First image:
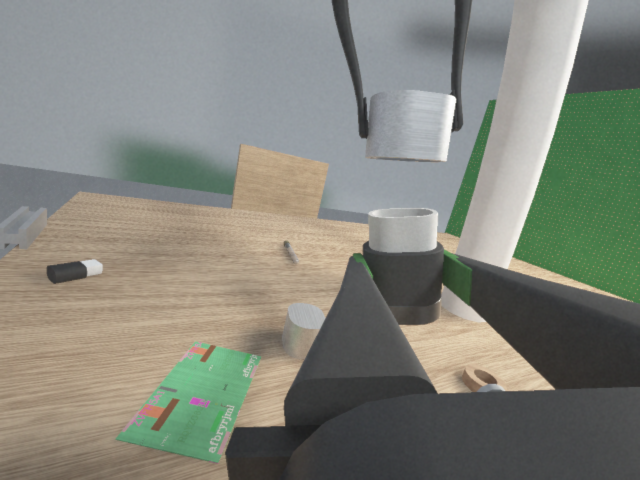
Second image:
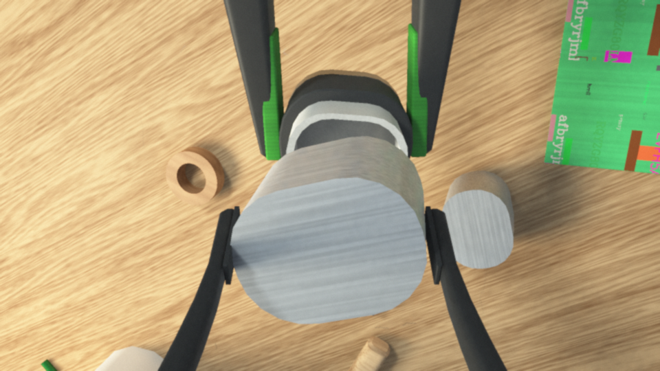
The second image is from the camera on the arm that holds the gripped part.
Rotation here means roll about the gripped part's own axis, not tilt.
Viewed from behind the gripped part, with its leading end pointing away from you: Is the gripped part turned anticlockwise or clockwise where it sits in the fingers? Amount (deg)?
anticlockwise, 15°
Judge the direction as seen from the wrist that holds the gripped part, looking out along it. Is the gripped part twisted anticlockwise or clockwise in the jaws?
anticlockwise
